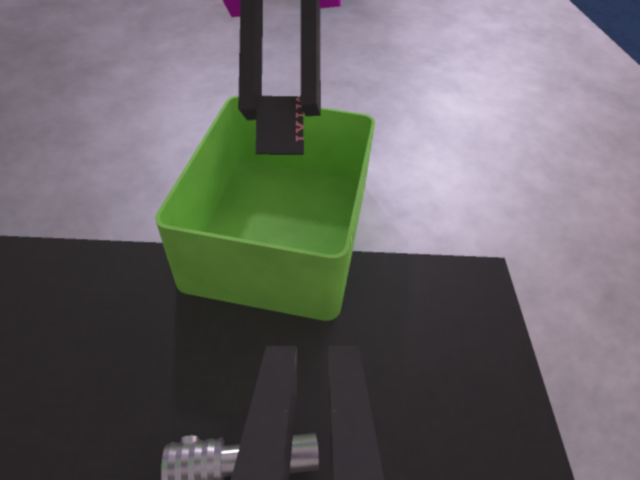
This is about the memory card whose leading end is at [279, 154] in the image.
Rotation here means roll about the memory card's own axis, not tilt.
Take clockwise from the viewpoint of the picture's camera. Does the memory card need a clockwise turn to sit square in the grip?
No
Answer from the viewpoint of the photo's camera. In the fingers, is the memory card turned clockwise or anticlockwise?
Clockwise
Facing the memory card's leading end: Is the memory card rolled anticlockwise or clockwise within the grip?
Clockwise
